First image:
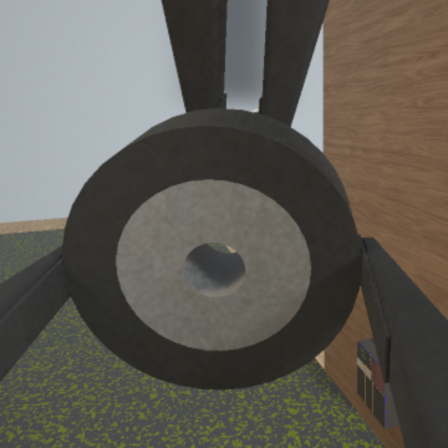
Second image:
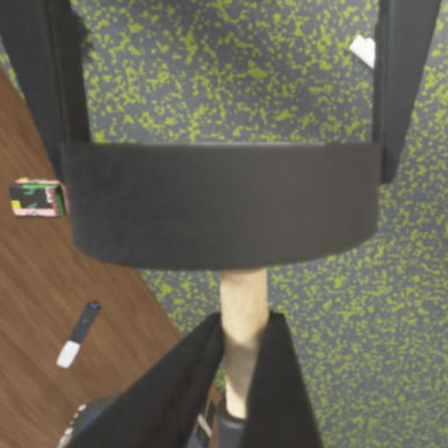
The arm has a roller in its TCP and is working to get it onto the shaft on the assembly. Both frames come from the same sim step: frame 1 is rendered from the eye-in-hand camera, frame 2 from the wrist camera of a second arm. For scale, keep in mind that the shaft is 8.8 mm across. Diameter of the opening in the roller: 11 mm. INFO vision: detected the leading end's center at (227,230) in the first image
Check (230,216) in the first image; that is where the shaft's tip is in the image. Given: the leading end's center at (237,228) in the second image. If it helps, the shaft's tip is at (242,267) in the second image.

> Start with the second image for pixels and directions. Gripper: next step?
It's lined up and straight, so push it straight on.

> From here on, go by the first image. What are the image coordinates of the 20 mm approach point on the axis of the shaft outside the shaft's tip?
(215,261)

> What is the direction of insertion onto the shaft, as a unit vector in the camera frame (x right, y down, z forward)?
[-0.03, -0.28, 0.96]

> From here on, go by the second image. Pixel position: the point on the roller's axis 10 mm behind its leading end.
(235,175)

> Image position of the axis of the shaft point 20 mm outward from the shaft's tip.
(238,163)

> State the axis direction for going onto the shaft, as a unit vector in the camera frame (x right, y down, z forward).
[0.00, 0.98, 0.22]

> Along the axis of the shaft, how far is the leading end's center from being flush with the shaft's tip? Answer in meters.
0.008 m

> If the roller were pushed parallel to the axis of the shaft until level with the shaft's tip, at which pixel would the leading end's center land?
(239,268)

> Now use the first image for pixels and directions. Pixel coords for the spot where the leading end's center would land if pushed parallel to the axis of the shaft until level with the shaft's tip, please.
(232,214)
